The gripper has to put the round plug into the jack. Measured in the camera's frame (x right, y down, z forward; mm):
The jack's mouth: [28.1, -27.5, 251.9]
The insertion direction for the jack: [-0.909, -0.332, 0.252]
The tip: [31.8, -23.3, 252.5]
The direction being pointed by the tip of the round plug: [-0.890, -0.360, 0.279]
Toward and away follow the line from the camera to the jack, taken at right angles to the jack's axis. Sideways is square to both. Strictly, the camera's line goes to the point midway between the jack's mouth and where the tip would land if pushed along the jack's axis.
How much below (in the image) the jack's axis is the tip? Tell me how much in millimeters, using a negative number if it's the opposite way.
2.9
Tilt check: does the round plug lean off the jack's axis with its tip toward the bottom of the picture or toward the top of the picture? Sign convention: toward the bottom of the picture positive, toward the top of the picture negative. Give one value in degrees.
-2
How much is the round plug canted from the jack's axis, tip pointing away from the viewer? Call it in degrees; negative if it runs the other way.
2
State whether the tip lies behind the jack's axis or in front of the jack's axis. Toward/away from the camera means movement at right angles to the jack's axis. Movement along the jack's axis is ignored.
Behind
